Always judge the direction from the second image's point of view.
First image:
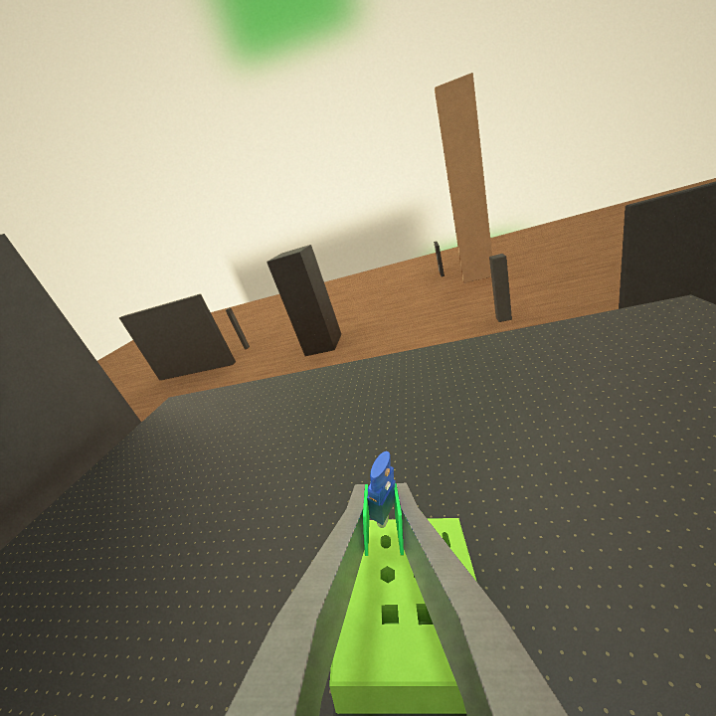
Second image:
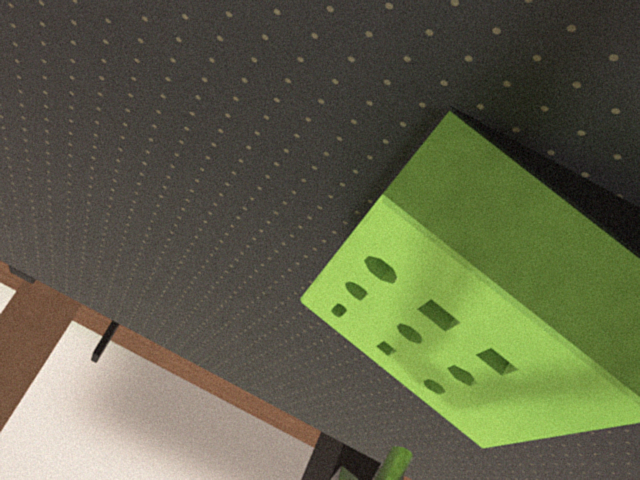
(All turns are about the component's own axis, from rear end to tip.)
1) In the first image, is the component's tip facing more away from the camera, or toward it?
away
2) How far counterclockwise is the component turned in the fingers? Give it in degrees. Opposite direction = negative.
-30
